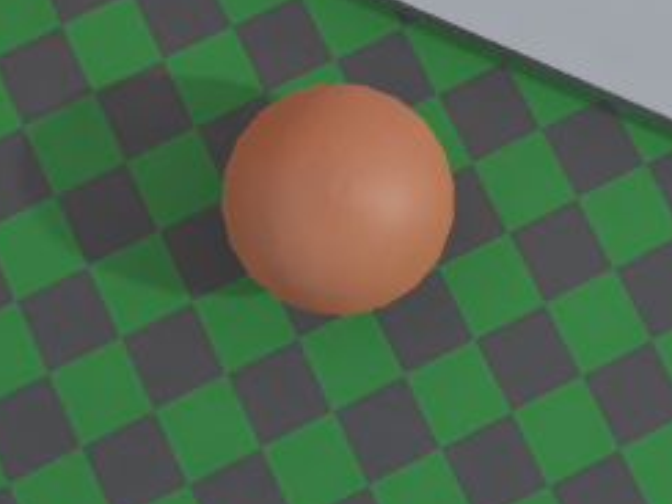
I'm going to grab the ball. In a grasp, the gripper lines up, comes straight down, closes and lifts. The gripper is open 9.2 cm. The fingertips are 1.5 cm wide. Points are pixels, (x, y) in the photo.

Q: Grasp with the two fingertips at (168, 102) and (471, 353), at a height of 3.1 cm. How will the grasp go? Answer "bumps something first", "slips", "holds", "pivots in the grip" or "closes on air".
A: holds
